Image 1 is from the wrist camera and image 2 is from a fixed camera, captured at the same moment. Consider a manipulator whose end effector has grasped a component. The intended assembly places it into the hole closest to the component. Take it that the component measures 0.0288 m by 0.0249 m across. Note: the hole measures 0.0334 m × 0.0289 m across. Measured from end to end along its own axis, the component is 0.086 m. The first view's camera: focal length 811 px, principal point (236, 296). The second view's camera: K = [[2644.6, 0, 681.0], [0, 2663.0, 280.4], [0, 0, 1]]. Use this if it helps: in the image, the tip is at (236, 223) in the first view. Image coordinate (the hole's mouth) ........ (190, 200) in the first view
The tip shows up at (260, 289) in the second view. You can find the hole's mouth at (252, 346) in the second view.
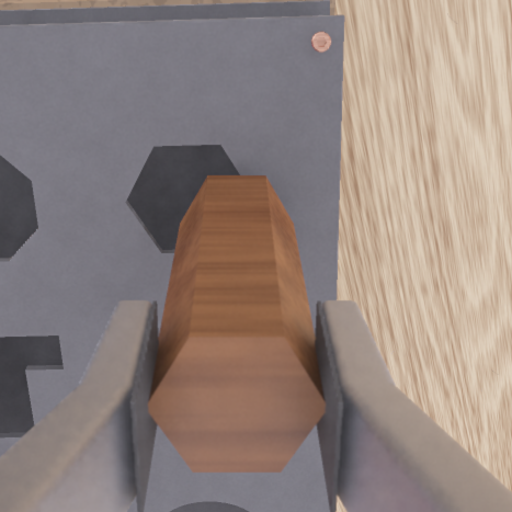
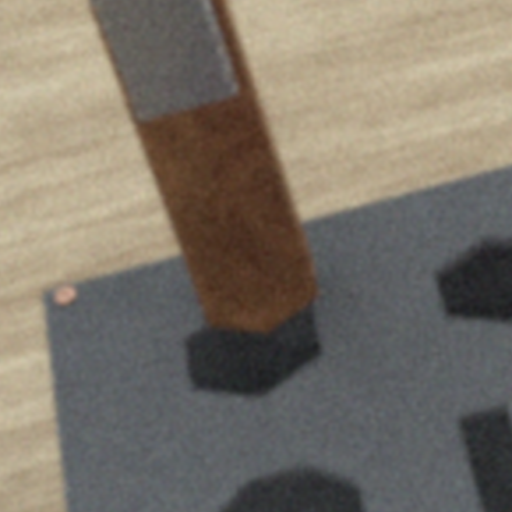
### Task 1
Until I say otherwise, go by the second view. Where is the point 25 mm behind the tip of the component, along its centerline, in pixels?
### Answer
(230, 203)
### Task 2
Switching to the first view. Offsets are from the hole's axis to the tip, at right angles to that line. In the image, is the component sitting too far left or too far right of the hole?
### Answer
Right
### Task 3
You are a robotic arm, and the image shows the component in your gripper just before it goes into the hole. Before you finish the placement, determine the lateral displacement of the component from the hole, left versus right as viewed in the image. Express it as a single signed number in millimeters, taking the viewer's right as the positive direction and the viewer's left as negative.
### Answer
+12 mm
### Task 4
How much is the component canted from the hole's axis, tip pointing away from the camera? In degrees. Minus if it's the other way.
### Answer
1.1
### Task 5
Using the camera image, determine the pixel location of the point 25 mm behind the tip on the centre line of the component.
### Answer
(236, 260)
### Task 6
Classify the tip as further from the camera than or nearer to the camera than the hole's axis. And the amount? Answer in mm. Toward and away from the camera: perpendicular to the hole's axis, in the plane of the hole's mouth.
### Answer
3 mm further
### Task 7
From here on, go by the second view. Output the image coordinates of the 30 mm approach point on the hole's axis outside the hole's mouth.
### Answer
(217, 242)
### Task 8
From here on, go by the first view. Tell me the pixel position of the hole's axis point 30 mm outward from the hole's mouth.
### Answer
(183, 244)
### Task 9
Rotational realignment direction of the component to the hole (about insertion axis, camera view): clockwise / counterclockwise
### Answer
counterclockwise
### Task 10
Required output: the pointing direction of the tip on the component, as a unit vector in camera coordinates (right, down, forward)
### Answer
[0.00, -0.42, 0.91]
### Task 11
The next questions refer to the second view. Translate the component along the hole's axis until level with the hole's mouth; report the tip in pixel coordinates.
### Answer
(266, 306)
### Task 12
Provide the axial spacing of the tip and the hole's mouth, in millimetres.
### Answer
5
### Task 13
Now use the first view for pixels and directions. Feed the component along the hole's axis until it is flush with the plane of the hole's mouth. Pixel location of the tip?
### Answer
(236, 216)
